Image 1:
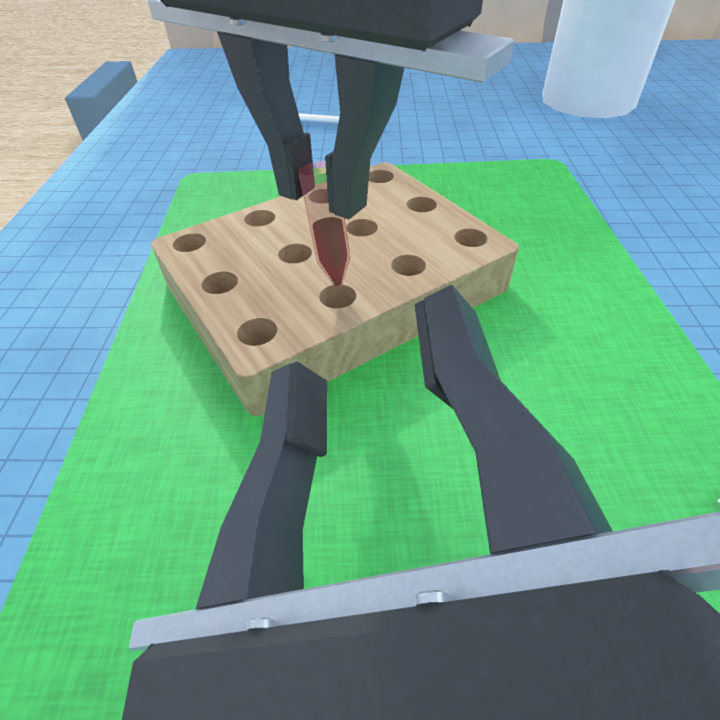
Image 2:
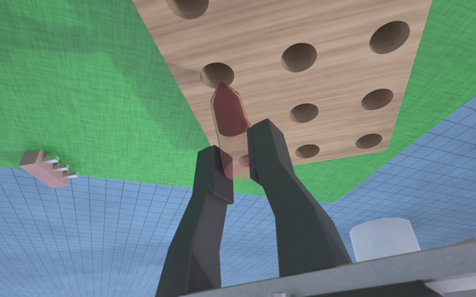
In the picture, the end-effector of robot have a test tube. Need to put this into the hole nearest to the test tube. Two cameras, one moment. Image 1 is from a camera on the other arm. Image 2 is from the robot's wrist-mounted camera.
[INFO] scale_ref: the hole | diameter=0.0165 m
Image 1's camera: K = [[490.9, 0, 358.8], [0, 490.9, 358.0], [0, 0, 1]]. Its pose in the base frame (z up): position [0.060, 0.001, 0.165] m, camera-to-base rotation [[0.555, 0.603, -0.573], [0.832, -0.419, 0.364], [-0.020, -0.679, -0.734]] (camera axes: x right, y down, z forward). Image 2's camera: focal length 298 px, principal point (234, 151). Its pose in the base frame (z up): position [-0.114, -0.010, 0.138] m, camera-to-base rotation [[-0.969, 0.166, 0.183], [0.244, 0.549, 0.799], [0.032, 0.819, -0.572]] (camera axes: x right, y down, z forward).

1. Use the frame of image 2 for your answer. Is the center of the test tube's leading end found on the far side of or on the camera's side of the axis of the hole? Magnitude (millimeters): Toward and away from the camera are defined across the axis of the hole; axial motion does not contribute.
1.0 mm to the far side
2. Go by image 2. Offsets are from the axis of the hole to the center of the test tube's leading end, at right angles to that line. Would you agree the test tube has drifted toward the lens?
No
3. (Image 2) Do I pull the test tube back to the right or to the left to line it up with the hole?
left
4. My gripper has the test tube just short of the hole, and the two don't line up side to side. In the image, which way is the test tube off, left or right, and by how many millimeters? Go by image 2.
Right, 1.9 mm
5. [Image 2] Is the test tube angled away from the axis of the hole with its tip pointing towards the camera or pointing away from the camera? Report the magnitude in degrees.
4° away
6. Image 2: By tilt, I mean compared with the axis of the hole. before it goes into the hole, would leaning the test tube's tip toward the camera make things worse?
no
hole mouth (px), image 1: (337, 296)
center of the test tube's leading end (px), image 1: (338, 285)
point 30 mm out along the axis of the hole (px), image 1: (333, 237)
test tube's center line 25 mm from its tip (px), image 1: (328, 232)
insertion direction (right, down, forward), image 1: [0.02, 0.68, 0.73]
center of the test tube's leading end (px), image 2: (221, 83)
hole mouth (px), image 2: (217, 76)
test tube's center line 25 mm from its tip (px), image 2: (230, 120)
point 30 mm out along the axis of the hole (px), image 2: (217, 123)
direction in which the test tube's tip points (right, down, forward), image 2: [-0.19, -0.77, 0.61]
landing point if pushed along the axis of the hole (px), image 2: (221, 77)
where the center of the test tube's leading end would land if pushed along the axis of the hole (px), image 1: (338, 292)
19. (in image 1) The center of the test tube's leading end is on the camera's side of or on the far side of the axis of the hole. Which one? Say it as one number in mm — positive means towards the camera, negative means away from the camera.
-2.1
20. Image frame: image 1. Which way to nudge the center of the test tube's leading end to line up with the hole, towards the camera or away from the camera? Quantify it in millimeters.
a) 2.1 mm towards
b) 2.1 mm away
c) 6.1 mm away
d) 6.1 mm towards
a
